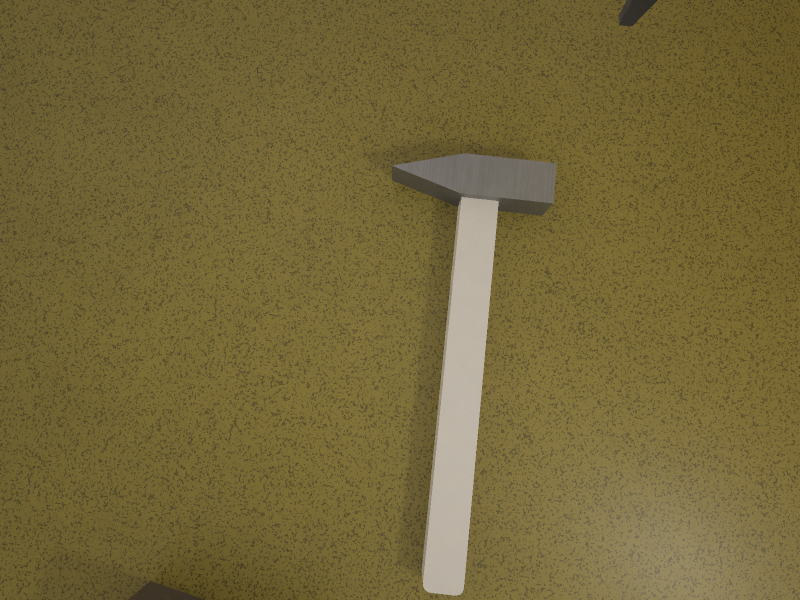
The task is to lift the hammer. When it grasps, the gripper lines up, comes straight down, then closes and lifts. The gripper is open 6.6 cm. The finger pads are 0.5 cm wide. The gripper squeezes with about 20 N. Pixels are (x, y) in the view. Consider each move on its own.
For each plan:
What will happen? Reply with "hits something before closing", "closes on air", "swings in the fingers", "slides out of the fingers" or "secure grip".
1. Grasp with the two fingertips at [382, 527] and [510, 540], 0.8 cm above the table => swings in the fingers
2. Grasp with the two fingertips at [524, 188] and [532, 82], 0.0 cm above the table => hits something before closing
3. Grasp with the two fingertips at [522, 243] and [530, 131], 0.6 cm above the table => secure grip
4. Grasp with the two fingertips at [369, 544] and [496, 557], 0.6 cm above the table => swings in the fingers
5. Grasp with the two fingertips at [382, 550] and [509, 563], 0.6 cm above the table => swings in the fingers
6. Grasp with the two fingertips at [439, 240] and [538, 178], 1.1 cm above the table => hits something before closing
